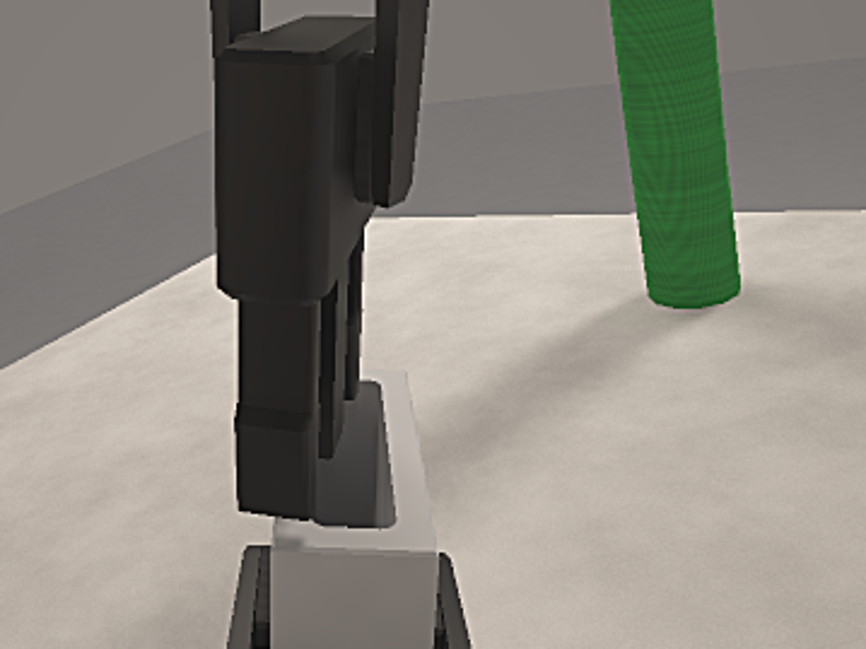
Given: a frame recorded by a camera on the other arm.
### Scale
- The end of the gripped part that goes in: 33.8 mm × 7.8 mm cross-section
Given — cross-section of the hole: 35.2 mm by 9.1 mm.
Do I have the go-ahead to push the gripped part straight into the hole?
No. Roll the gripped part 11.0° counterclockwise, as seen from its rear end. Move the gripped part 5.4 mm right and 5.7 mm away from the camera. Then push it straight in.
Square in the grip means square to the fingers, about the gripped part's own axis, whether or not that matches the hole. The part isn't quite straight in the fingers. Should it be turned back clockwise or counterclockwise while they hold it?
It should be turned back clockwise, 24.5 degrees.
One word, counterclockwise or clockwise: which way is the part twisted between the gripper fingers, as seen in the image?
counterclockwise
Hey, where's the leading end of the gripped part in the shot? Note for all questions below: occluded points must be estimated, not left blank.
(304, 443)
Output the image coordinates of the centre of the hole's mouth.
(350, 443)
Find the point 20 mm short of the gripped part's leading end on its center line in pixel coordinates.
(308, 280)
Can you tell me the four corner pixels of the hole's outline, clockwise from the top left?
(314, 378), (380, 380), (397, 529), (310, 526)
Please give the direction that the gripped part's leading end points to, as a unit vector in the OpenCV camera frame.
[-0.01, 0.96, 0.29]
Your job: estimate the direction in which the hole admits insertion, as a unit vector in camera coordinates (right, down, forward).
[-0.01, 0.96, 0.29]
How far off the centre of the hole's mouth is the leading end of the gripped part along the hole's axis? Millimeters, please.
3.0 mm
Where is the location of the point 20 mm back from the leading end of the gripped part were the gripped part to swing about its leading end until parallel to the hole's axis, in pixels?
(308, 280)
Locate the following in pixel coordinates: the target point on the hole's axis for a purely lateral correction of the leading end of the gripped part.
(351, 421)
